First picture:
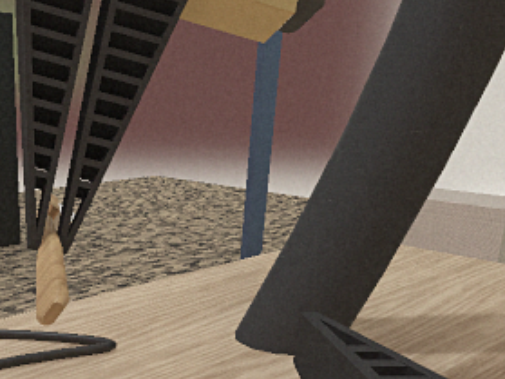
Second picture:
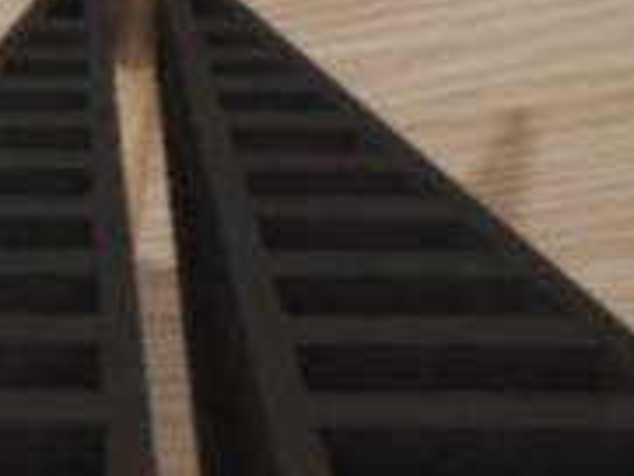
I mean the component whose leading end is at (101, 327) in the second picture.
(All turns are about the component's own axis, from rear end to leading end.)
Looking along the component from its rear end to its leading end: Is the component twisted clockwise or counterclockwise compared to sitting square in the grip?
counterclockwise
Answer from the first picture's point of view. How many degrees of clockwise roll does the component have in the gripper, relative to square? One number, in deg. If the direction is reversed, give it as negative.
22
